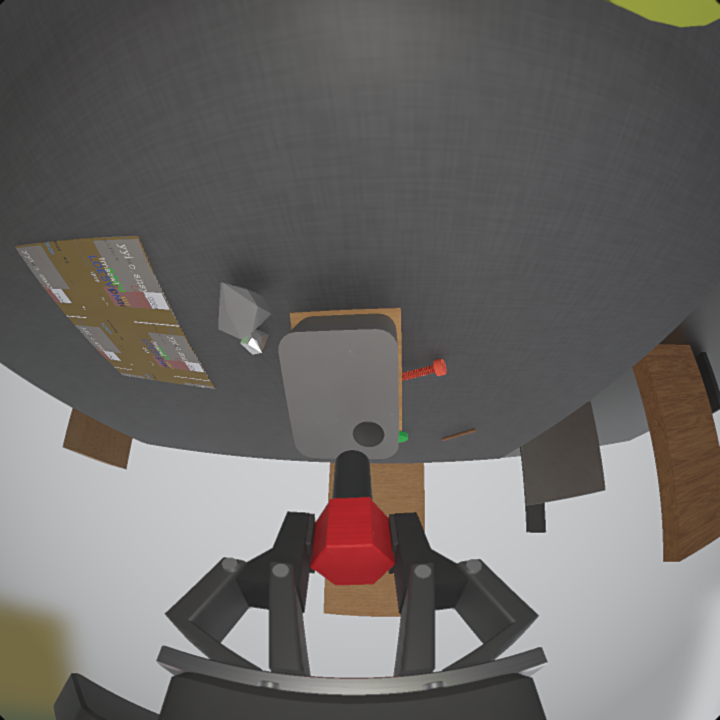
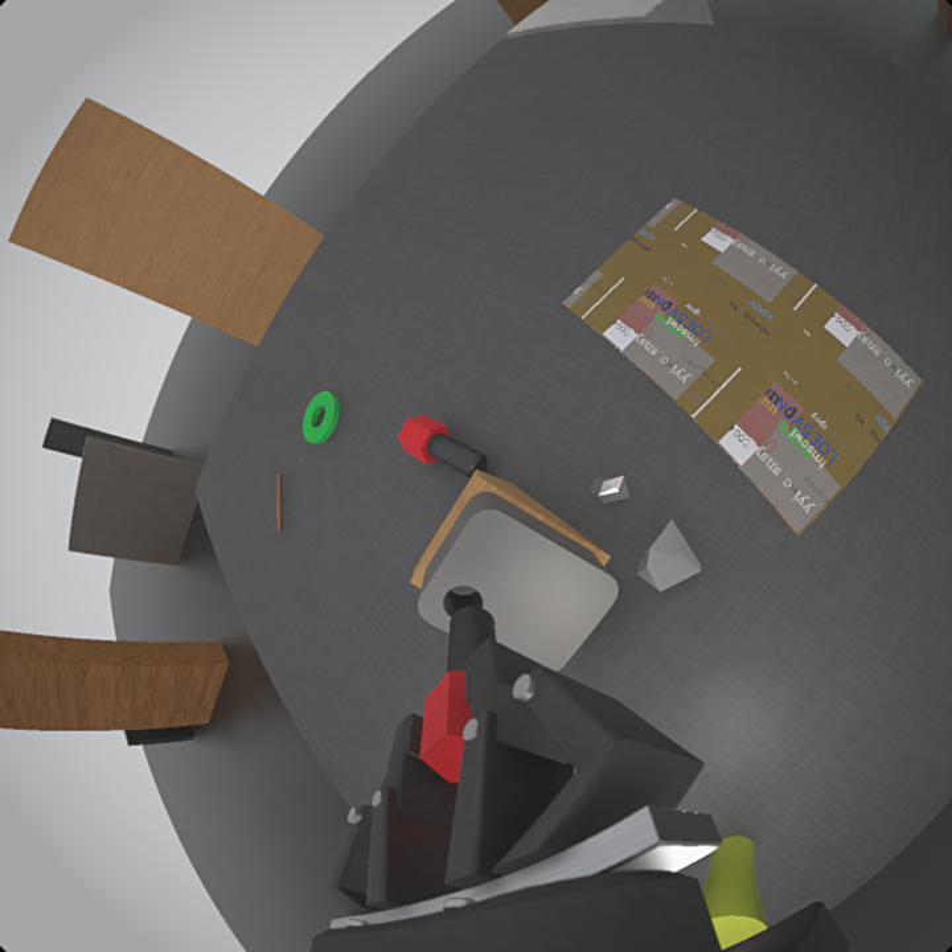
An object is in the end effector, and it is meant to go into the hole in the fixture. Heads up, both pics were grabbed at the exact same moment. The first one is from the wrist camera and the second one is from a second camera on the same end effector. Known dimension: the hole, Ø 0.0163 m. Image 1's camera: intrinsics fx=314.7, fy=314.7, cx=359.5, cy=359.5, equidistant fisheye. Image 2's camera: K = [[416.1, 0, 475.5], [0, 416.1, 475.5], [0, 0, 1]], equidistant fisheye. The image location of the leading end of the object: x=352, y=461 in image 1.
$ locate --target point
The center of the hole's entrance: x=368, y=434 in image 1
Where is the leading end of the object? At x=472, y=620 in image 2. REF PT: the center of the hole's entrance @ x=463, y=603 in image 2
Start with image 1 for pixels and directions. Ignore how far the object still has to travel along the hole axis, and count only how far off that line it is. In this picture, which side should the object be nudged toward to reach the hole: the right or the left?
It should be nudged toward the right.
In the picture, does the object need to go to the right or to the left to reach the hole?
It needs to go to the right.
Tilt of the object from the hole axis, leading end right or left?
left
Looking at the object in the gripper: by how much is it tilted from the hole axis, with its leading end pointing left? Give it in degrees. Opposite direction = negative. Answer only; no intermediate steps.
6
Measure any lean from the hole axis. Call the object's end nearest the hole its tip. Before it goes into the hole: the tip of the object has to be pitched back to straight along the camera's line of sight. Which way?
Toward the lens
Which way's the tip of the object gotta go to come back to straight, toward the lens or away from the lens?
Toward
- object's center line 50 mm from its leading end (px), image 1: x=352, y=547
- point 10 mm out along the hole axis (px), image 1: x=367, y=446
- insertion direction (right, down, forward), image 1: [0.09, -0.36, 0.93]
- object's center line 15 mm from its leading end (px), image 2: x=472, y=648
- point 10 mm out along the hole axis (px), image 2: x=463, y=615
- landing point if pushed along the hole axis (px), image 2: x=471, y=593
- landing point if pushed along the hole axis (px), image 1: x=357, y=434
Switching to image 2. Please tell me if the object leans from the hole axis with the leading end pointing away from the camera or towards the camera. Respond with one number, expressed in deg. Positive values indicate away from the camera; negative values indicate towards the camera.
-7
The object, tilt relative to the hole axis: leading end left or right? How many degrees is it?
0°
